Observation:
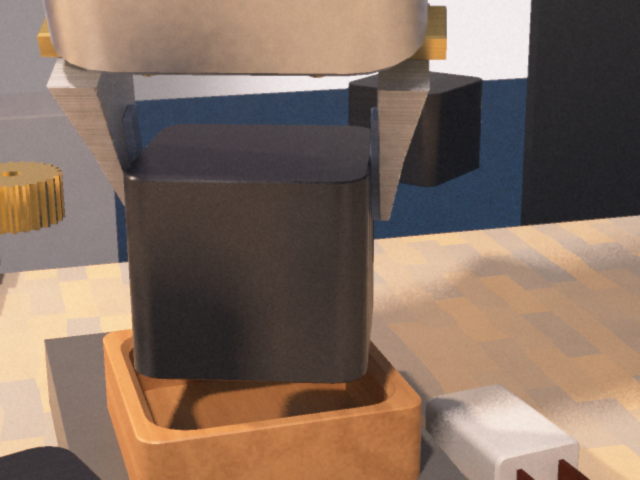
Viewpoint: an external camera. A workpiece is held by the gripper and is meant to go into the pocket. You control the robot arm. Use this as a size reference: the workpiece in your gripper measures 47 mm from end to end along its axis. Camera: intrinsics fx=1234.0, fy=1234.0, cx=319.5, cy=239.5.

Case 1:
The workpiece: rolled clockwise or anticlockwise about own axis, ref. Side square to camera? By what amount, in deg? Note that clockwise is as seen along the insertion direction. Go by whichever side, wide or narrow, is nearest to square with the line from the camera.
8° clockwise
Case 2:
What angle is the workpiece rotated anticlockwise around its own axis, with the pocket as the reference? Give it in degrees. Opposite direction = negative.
-21
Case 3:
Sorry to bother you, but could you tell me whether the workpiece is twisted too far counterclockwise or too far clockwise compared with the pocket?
Clockwise
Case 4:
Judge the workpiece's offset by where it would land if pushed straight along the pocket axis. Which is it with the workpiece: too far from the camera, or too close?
Too close to the camera, 1.9 mm.
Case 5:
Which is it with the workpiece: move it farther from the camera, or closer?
Move it farther from the camera, 1.9 mm.
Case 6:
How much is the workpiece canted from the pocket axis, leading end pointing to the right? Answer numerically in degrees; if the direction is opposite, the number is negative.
0
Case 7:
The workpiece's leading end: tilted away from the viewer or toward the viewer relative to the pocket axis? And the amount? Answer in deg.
0°
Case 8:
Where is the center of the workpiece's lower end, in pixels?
x=260, y=336
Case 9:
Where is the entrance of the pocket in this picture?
x=252, y=365
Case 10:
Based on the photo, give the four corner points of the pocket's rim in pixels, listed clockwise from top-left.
x=123, y=337, x=327, y=313, x=398, y=397, x=159, y=430
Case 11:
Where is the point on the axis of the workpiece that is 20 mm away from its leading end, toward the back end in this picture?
x=258, y=258
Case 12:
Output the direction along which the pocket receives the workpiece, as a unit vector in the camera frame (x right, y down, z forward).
[0.01, 0.95, 0.31]
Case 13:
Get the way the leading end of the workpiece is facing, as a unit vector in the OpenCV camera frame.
[0.01, 0.95, 0.31]
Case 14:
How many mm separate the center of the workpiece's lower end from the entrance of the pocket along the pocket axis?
8.7 mm
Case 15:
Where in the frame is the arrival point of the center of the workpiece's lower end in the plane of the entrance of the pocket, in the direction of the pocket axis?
x=261, y=368
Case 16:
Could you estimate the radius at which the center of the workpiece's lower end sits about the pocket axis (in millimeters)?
2.9
